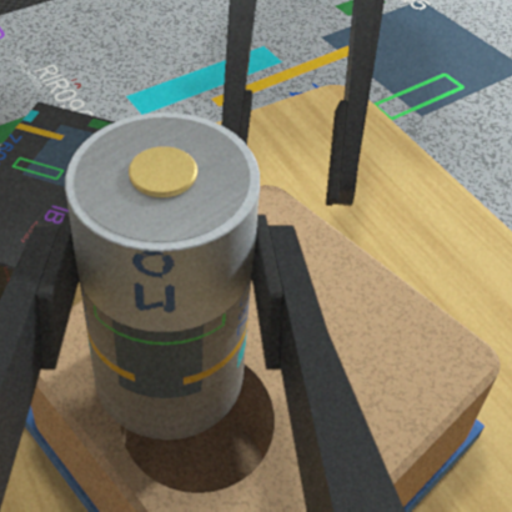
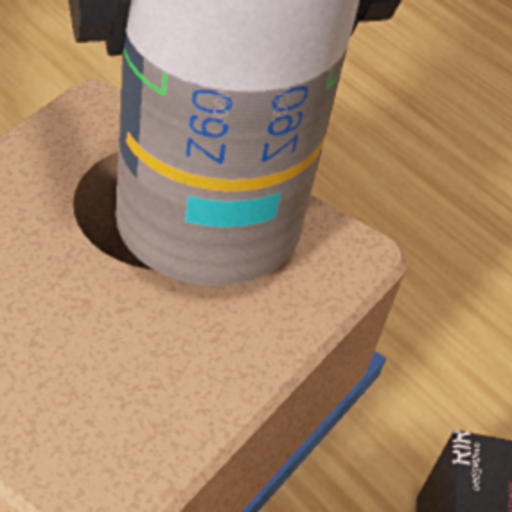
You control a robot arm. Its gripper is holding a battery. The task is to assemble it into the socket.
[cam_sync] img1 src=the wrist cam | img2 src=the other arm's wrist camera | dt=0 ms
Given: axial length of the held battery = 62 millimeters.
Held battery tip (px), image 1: [168, 369]
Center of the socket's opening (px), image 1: [197, 415]
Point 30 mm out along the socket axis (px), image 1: [198, 336]
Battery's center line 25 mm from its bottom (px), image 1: [166, 301]
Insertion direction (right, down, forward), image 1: [0.00, 0.75, 0.67]
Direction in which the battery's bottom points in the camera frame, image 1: [0.00, 0.74, 0.67]
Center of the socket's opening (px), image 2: [163, 204]
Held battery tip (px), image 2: [208, 218]
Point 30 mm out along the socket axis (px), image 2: [176, 64]
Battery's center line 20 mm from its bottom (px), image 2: [221, 126]
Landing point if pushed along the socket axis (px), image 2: [206, 234]
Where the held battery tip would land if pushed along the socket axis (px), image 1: [168, 379]
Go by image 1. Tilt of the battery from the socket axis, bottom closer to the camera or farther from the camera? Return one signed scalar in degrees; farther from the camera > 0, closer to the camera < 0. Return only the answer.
0
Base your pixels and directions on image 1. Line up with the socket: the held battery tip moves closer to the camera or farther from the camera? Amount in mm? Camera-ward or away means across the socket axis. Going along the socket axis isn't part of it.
8.8 mm closer
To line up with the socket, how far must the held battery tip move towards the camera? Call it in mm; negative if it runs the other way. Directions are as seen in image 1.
+8.8
